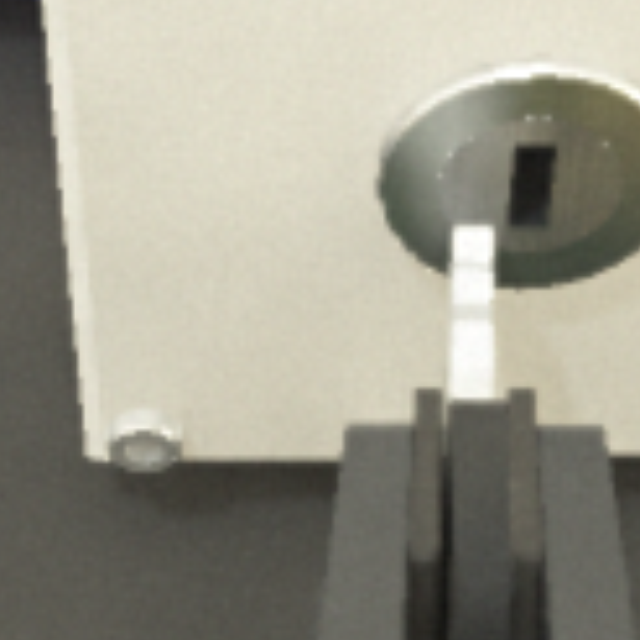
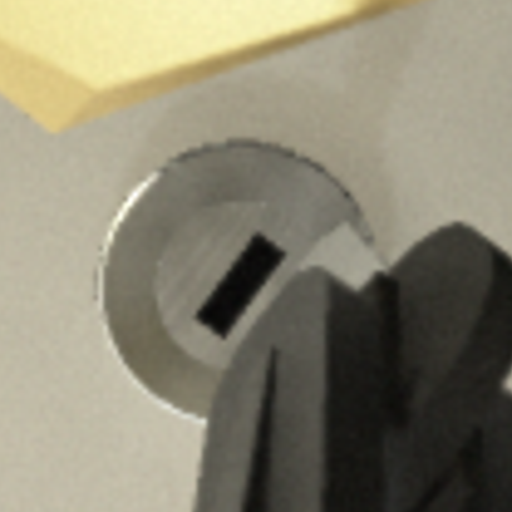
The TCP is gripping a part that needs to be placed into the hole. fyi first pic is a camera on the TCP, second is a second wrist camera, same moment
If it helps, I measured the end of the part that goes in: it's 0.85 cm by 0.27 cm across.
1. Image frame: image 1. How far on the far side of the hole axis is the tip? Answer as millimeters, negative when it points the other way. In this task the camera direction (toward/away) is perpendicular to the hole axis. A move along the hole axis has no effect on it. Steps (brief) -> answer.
Image 1: tip at x=470, y=240, hole at x=531, y=187
Image 2: tip at x=321, y=262, hole at x=240, y=285
Let g be the gap along the axis, d the offset away from image 1's camera, and s the offset to the right in image 1
s ≈ -5.2 mm
In image 1 it looks 3.5 mm out along the axis: 0.72 g + 0.7 d + 0.02 s = 3.5
In image 2 it looks 7.0 mm across the axis (right is positive): 0.83 d - 0.56 s = 7.0
Solving: g = 0.2 mm, d = 4.9 mm
Answer: +4.9

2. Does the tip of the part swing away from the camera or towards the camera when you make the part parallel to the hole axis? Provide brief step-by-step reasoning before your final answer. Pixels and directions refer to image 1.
If it were straight, the part would be seen about 47° from end-on
It's seen about 45° from end-on
Its rear end leans 47 - 45 = 2° towards the camera, so its tip points away from the camera
Answer: Towards

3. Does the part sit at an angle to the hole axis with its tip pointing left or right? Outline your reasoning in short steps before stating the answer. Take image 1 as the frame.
Tip at x=470, y=240
30 mm back along its center line: x=470, y=557
If it were straight, that would be at x=498, y=566
The difference has a component of 26.9 px left
At about 14.74 px/mm, that's 26.9 / 14.74 = 1.8 mm
Its rear end leans asin(1.8 / 30) = 3° that way, so its tip points right
Answer: Right

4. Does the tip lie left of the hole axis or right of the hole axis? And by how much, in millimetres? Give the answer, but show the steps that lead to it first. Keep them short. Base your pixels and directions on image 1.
Tip at x=470, y=240, hole at x=531, y=187
Gap along the axis ≈ 0.2 mm
Pushed straight in, it lands at x=469, y=237
Its miss has a component of 66.2 px left
Scale that way ≈ 12.77 px/mm
Offset = 66.2 / 12.77 = 5.2 mm
Answer: Left, 5.2 mm

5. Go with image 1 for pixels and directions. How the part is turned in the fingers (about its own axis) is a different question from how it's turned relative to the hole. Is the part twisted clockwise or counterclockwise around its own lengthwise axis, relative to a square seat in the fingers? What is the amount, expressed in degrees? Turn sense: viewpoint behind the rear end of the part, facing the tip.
Clockwise, 3 deg
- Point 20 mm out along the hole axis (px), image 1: x=556, y=392
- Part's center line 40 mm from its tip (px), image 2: x=427, y=413
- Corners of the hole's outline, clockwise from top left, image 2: x=256, y=231, x=287, y=253, x=224, y=340, x=193, y=317
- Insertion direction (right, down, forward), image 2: [-0.14, 0.00, 0.99]
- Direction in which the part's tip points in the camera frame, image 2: [-0.17, -0.07, 0.98]
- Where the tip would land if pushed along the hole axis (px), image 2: x=321, y=262

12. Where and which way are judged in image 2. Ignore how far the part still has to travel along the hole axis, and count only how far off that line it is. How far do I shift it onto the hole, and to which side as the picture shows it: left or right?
6.9 mm to the left

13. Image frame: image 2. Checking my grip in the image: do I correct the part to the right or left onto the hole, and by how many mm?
Left, 6.9 mm
